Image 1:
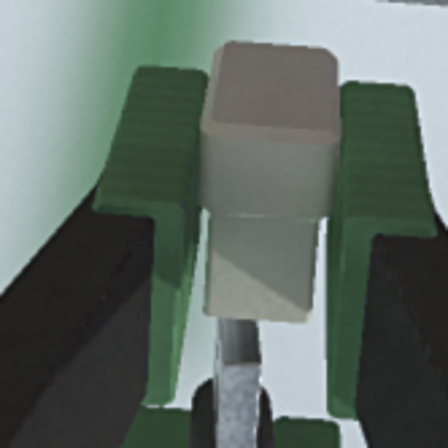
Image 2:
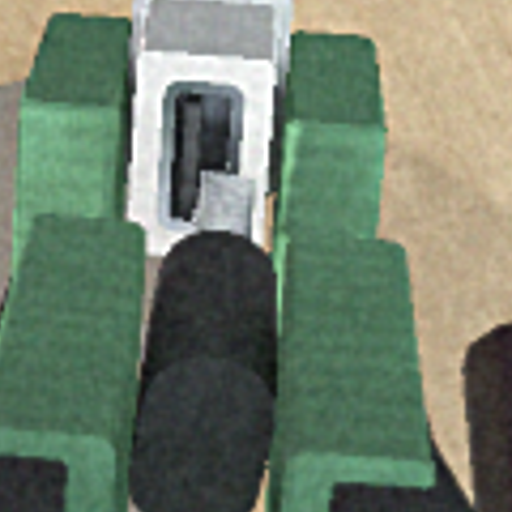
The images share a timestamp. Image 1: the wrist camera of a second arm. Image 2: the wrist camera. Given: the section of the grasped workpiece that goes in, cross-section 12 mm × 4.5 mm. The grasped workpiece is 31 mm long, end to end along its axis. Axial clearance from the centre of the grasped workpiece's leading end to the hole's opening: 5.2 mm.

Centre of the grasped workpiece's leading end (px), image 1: (239, 327)
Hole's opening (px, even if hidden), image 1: (260, 266)
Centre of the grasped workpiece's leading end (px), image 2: (215, 234)
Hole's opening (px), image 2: (199, 158)
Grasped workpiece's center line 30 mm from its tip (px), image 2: (201, 444)
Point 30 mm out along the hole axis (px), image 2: (181, 344)
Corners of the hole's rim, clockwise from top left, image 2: (176, 91), (232, 95), (223, 223), (167, 219)
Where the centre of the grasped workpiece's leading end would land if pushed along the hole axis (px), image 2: (218, 206)
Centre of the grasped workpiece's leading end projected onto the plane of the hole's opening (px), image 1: (242, 288)
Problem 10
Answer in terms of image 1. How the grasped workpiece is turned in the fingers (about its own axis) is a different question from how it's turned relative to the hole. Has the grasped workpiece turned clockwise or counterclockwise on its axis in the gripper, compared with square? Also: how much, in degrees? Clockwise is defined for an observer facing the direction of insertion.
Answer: Clockwise, 7°
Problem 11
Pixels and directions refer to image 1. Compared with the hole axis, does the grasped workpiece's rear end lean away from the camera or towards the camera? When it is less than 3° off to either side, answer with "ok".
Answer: ok
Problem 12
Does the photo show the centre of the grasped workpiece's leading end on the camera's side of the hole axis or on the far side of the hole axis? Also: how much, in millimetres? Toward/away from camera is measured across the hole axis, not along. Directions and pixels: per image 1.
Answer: Camera's side, 4.5 mm
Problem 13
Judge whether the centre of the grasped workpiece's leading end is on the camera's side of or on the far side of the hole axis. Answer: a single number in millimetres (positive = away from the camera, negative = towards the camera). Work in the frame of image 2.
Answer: 4.5
